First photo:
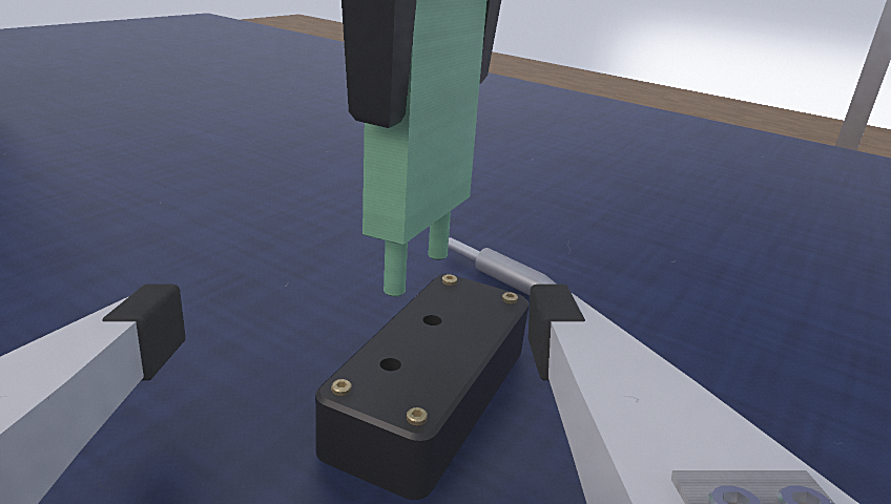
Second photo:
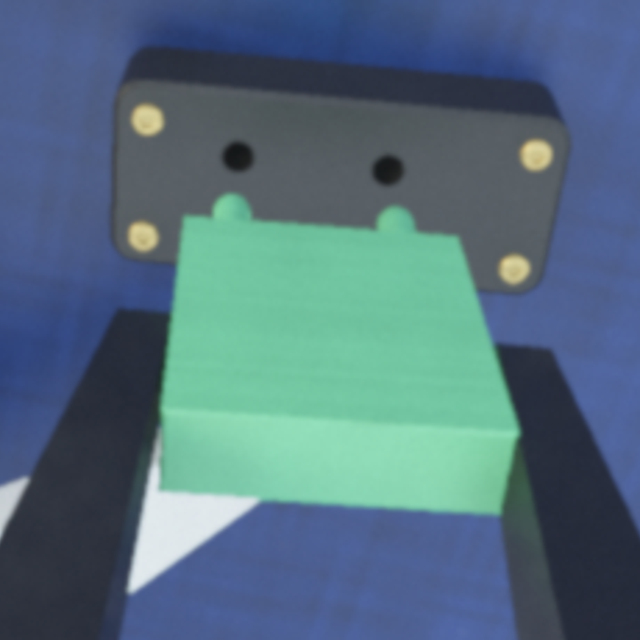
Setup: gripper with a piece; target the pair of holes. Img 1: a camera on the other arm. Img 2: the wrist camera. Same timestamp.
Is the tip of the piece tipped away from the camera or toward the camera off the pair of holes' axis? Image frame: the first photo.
Toward

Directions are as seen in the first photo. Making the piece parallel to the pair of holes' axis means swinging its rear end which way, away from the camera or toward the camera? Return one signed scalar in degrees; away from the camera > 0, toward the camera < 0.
-2

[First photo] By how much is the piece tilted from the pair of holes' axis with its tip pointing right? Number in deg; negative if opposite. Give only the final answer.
1

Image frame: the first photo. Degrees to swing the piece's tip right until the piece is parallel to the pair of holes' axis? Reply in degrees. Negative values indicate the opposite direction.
-1

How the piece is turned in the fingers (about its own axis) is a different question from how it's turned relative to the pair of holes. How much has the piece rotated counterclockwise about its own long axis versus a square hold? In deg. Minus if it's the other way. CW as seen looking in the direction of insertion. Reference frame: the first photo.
0
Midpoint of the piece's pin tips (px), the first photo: (417, 273)
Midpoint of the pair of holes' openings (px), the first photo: (412, 341)
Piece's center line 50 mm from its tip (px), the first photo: (428, 64)
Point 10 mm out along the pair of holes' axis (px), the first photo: (414, 308)
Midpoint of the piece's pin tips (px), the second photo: (313, 216)
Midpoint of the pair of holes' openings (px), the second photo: (313, 163)
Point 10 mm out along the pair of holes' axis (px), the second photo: (313, 189)
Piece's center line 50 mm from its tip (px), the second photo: (329, 389)
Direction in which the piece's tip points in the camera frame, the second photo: [-0.02, -0.51, 0.86]
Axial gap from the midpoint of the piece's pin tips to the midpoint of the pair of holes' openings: 19.8 mm
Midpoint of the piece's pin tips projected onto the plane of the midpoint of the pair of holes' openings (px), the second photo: (313, 163)
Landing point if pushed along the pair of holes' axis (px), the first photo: (412, 340)
